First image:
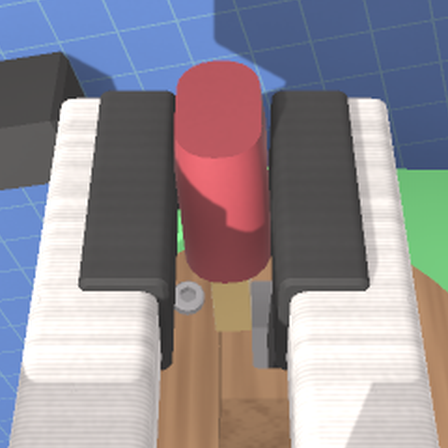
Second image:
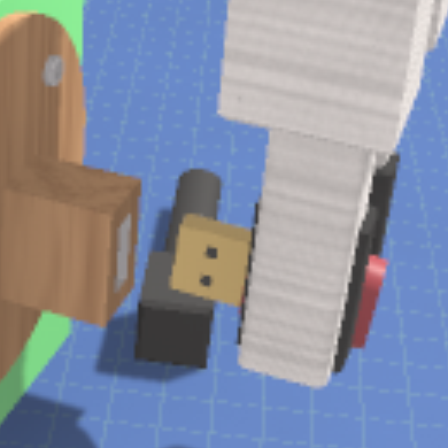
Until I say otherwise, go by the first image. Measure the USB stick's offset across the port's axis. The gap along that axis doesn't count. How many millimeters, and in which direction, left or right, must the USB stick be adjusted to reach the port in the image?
5 mm, right
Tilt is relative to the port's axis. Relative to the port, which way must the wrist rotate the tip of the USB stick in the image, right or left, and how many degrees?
Left, 5 degrees
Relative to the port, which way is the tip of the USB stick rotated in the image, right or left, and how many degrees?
Right, 5 degrees
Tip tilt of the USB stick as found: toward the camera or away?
As found, the tip is tilted 3° toward the camera.
